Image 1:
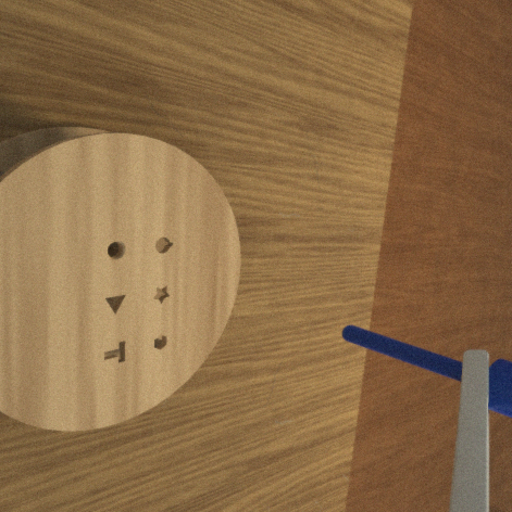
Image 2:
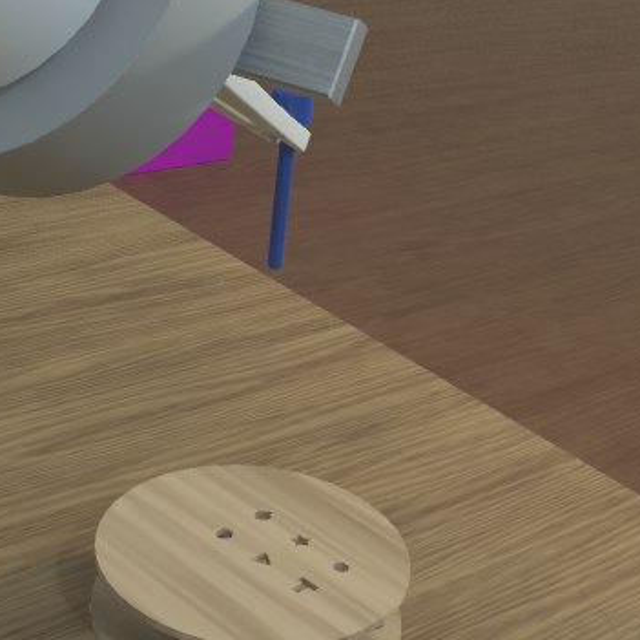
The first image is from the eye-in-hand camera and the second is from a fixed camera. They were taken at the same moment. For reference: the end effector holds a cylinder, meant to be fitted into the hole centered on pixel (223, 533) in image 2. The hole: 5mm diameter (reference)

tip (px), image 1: [344, 331]
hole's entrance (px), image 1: [116, 250]
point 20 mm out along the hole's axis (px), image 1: [160, 261]
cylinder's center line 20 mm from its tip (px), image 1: [407, 353]
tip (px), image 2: [274, 269]
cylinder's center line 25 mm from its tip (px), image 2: [283, 185]
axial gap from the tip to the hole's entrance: 86.8 mm
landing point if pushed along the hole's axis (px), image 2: [243, 540]
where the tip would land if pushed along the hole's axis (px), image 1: [123, 269]
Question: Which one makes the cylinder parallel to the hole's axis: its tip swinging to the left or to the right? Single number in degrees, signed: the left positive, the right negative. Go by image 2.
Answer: 0
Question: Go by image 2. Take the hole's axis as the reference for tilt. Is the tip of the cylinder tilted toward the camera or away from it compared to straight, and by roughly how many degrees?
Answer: Away from the camera, 3°
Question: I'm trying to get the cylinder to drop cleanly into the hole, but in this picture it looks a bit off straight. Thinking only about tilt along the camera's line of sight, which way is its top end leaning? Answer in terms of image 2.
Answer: Toward the camera
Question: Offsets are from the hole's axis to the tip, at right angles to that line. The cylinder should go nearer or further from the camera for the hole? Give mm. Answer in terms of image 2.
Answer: Further, 2.7 mm.
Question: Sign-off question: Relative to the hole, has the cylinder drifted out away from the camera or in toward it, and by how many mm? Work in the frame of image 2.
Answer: In toward the camera, 2.7 mm
